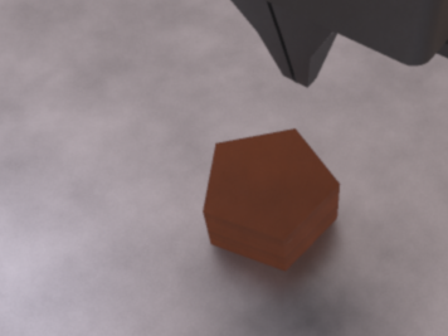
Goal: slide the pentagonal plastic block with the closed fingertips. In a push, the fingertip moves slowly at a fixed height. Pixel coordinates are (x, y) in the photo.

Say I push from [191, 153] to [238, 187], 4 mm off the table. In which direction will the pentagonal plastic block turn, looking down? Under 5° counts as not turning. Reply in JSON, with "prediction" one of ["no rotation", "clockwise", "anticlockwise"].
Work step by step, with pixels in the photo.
In the photo, it goes mostly right.
The center of mass is at [269, 197]. Projected to the push's height, it's at [270, 209].
The push's line passes through the center of mass.
Pushing right, through the center of mass, slides it with almost no turn.
Answer: {"prediction": "no rotation"}
